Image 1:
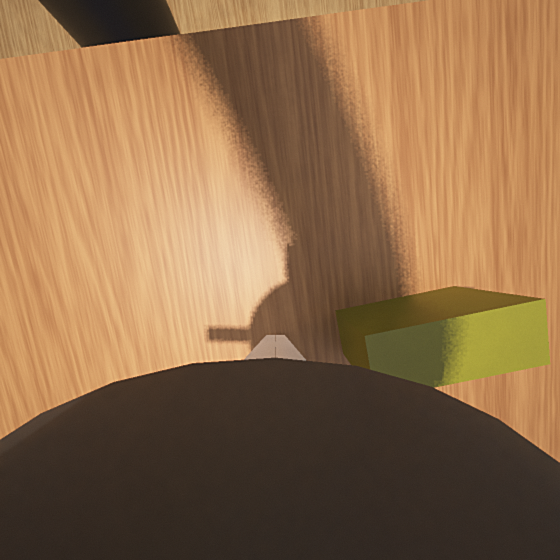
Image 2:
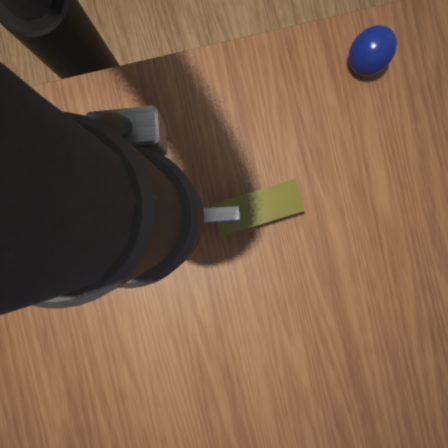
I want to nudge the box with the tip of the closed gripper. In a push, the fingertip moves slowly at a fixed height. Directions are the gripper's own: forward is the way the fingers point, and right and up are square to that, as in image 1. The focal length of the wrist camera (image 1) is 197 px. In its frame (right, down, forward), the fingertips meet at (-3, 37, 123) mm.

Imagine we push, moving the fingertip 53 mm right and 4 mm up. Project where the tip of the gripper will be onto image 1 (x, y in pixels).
(361, 335)

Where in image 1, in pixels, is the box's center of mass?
(422, 332)

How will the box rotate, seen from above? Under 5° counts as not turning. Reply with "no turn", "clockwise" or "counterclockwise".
no turn

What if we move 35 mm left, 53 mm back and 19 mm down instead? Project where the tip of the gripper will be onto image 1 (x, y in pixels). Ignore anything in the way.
(176, 448)

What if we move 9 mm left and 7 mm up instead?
(261, 329)

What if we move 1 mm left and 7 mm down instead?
(274, 350)

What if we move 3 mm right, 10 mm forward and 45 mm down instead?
(279, 396)
